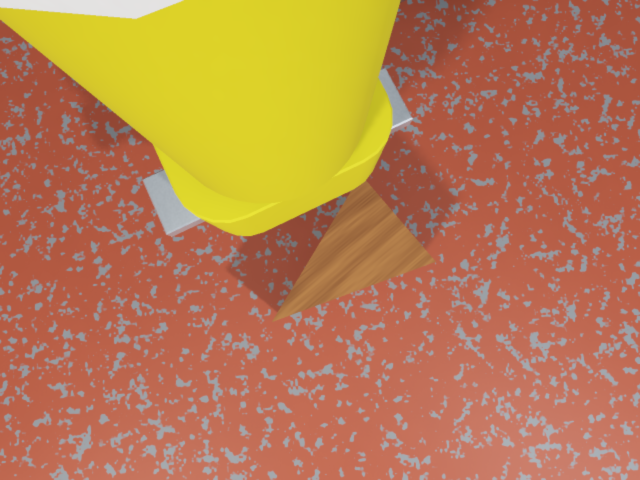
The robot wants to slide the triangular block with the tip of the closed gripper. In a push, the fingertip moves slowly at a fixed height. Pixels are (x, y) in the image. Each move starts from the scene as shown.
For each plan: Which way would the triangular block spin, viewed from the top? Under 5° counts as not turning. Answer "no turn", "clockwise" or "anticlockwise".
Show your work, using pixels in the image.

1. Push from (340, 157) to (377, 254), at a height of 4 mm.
Center of mass: (353, 254)
Looking along the push, its line passes 14 mm left of the center of mass.
Pushing on the left turns it clockwise.
Answer: clockwise

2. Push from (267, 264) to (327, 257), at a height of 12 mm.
Center of mass: (353, 254)
The line of the push goes through the center of mass.
The fingertip meets that side 38° from head-on, so it slides along it, and the force ends up right of the center of mass.
That turns it counterclockwise.
Answer: anticlockwise

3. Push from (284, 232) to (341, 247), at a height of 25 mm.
Center of mass: (353, 254)
Looking along the push, its line passes 1 mm left of the center of mass.
That leaves almost no lever to turn it.
Answer: no turn
